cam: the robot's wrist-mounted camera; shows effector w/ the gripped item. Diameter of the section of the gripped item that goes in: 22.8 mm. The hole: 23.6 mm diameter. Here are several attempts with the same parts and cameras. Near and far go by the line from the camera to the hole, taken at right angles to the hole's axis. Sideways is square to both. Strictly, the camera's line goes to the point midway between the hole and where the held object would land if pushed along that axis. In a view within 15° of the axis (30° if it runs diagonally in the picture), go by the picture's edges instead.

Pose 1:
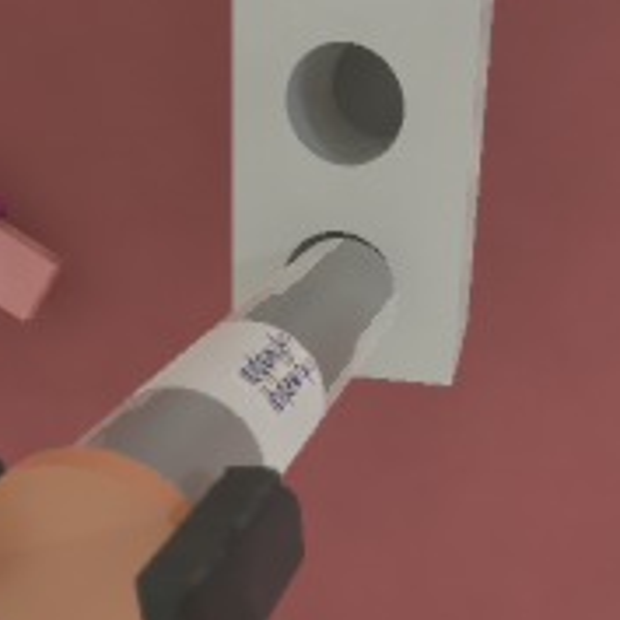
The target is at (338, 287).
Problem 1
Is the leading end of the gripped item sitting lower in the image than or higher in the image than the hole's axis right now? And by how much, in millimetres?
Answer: Lower, 0.5 mm

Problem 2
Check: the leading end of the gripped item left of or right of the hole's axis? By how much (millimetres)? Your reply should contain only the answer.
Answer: Right, 1.7 mm
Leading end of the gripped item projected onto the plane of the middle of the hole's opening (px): (347, 289)

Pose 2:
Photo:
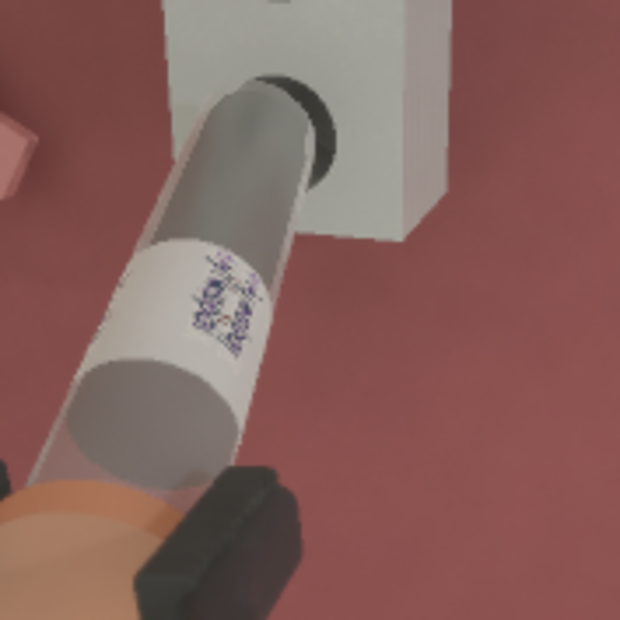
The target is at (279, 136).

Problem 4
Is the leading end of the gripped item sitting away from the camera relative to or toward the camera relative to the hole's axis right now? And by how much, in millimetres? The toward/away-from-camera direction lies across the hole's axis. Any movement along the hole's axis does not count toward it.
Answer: Away, 1.0 mm

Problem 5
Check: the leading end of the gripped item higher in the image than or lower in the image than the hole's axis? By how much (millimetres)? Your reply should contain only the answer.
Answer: Higher, 1.9 mm
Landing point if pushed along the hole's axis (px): (270, 129)

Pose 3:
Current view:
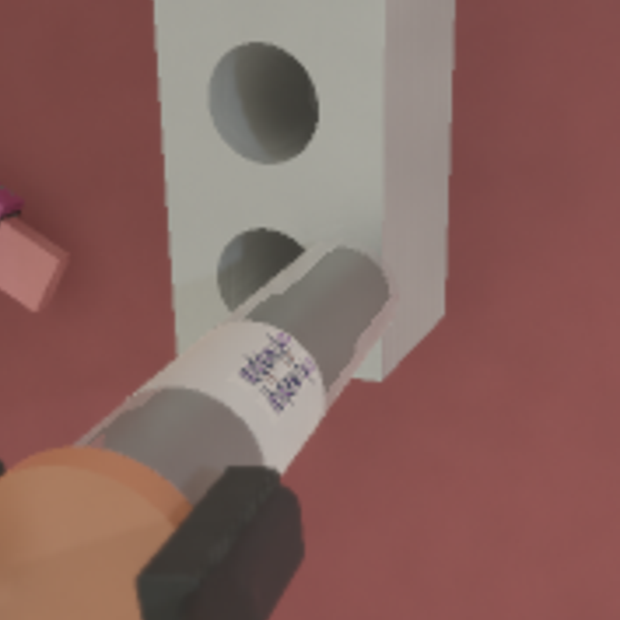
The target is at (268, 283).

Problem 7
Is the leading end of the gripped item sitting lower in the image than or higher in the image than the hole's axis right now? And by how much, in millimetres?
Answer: Lower, 0.1 mm

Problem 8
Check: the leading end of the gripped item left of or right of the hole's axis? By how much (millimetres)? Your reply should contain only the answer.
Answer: Right, 18.7 mm
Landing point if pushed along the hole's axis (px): (351, 286)

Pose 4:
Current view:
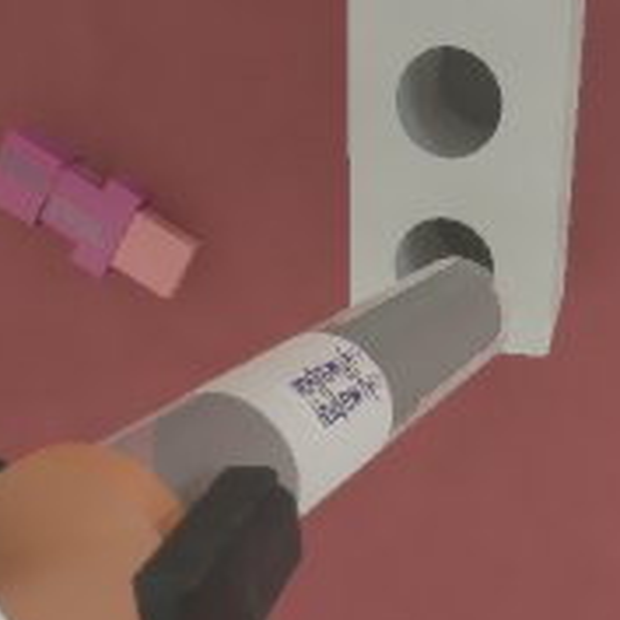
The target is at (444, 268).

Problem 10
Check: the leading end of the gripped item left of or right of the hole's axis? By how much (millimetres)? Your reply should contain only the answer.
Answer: Right, 7.9 mm
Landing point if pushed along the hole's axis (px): (481, 272)

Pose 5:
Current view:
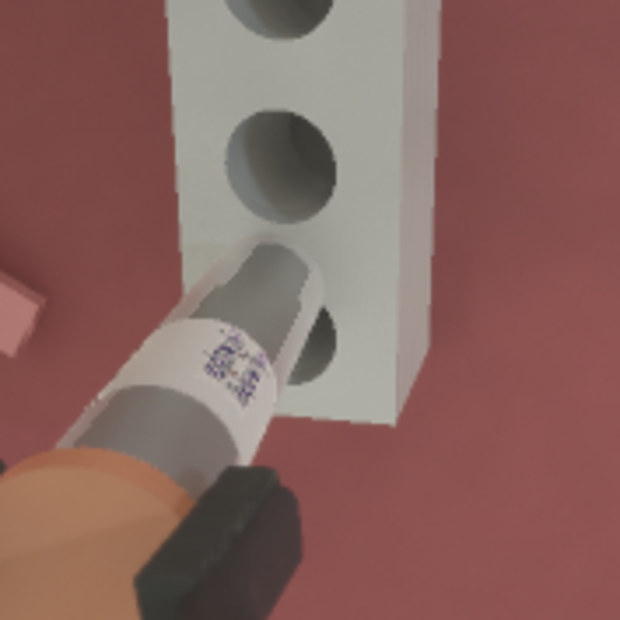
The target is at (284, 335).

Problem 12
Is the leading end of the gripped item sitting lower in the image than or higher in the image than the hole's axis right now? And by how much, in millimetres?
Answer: Higher, 14.3 mm
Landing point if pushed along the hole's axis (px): (282, 273)

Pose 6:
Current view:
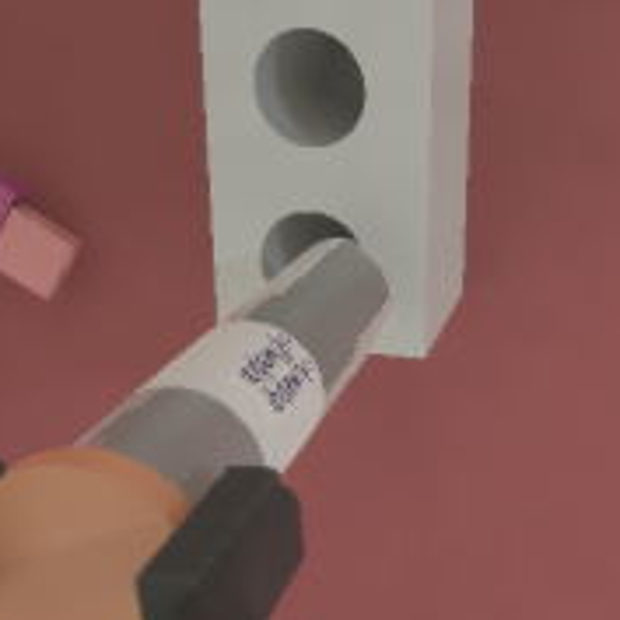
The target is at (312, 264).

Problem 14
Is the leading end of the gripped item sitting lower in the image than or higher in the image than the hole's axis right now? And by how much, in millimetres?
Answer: Lower, 2.4 mm

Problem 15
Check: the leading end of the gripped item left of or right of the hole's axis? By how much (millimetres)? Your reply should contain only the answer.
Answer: Right, 10.3 mm
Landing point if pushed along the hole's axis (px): (359, 276)

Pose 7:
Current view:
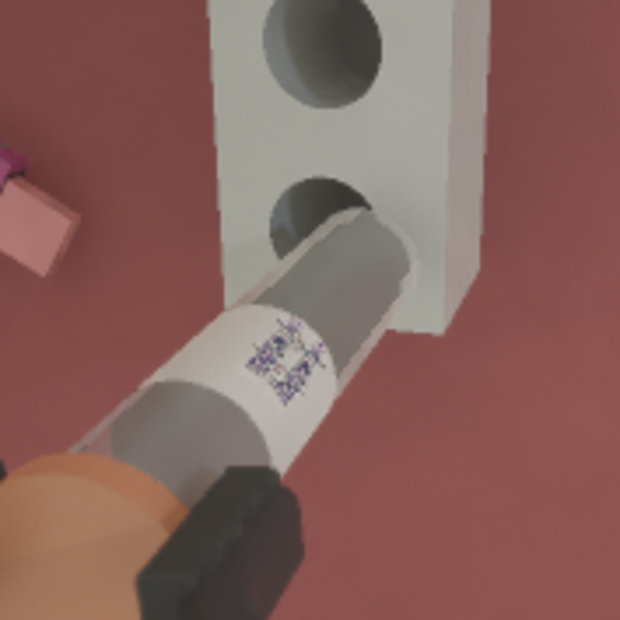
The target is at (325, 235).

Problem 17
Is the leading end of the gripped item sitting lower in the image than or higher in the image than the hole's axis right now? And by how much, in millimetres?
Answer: Lower, 4.9 mm

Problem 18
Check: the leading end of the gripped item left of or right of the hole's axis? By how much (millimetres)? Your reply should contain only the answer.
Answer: Right, 8.8 mm
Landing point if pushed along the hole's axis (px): (368, 259)
